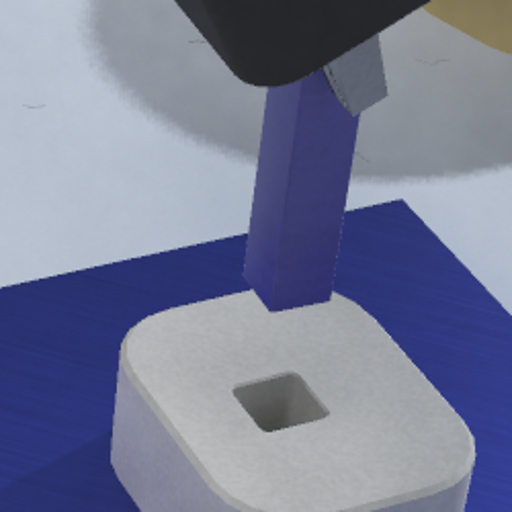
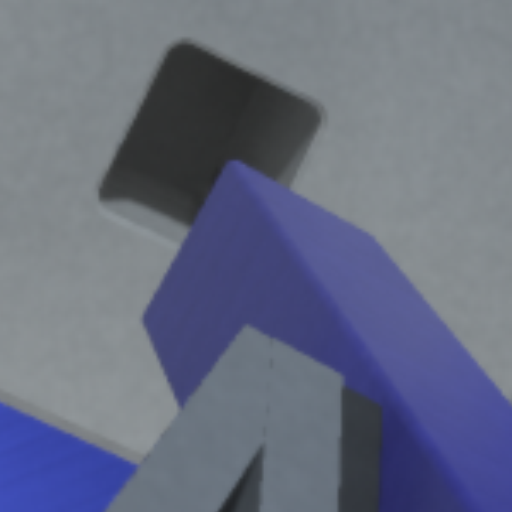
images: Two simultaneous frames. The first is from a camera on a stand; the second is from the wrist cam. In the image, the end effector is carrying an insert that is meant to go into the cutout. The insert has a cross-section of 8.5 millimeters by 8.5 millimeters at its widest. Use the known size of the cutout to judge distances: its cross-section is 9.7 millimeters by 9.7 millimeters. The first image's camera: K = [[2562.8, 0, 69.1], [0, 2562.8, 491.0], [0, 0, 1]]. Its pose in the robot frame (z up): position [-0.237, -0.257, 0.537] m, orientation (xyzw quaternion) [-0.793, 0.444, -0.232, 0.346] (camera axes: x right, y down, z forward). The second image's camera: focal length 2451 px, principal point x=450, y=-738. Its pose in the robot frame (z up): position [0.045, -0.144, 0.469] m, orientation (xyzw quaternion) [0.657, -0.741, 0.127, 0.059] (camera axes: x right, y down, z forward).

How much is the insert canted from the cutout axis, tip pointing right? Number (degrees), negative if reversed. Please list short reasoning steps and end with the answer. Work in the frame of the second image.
Tip at x=260, y=280
20 mm back along its center line: x=350, y=426
If it were straight, that would be at x=350, y=426
The difference has a component of 0.0 px right
At about 24.66 px/mm, that's 0.0 / 24.66 = 0.0 mm
Its tail end leans asin(0.0 / 20) = 0° that way
So: 0

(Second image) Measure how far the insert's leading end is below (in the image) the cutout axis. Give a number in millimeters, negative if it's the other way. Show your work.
Tip at x=260, y=280, cutout at x=212, y=157
Gap along the axis ≈ 18.7 mm
Pushed straight in, it lands at x=199, y=182
Its miss has a component of 24.1 px down in the image
Scale that way ≈ 18.81 px/mm
Offset = 24.1 / 18.81 = 1.3 mm
So: 1.3

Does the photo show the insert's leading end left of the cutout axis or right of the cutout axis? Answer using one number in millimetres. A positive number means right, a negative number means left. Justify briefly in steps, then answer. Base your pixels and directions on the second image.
Tip at x=260, y=280, cutout at x=212, y=157
Gap along the axis ≈ 18.7 mm
Pushed straight in, it lands at x=199, y=182
Its miss has a component of 12.2 px left
Scale that way ≈ 18.06 px/mm
Offset = 12.2 / 18.06 = 0.7 mm
So: -0.7

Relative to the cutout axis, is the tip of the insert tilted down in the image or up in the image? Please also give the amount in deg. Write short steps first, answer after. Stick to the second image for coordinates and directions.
Tip at x=260, y=280
20 mm back along its center line: x=350, y=426
If it were straight, that would be at x=350, y=426
The difference has a component of 0.0 px down in the image
At about 26.31 px/mm, that's 0.0 / 26.31 = 0.0 mm
Its tail end leans asin(0.0 / 20) = 0° that way
So: 0°
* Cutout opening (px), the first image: x=279, y=401
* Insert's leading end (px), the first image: x=286, y=287
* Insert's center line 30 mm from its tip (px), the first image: x=316, y=81
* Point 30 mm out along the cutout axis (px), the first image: x=307, y=210
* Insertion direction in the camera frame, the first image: [-0.06, 0.76, 0.65]
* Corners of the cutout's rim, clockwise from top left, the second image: x=176, y=37, x=328, y=112, x=247, y=278, x=92, y=204
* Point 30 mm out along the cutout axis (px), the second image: x=322, y=324
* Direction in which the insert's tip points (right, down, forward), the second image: [-0.25, 0.11, 0.96]
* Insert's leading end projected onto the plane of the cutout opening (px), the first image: x=269, y=403
